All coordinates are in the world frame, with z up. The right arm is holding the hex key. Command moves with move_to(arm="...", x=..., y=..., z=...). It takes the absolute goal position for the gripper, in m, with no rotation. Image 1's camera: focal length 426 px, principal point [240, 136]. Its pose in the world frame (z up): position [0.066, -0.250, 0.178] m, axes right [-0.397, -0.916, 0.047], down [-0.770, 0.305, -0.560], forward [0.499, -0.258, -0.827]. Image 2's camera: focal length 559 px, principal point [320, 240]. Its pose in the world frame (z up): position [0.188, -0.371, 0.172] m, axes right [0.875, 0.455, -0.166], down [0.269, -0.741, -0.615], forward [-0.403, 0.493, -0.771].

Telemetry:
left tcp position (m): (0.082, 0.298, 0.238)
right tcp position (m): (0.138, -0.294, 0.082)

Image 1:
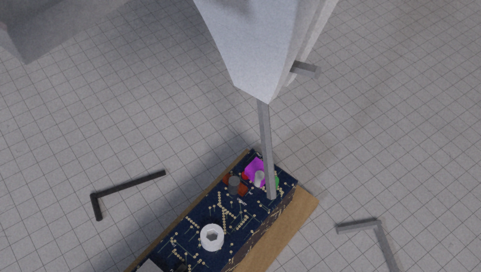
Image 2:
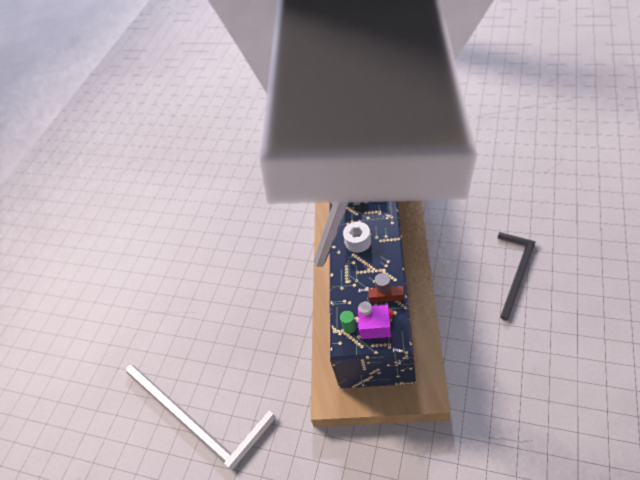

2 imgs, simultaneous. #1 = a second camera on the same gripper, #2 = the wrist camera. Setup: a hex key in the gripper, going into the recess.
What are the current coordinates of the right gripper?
(0.138, -0.294, 0.082)
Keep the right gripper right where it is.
move_to(arm="right", x=0.138, y=-0.294, z=0.082)
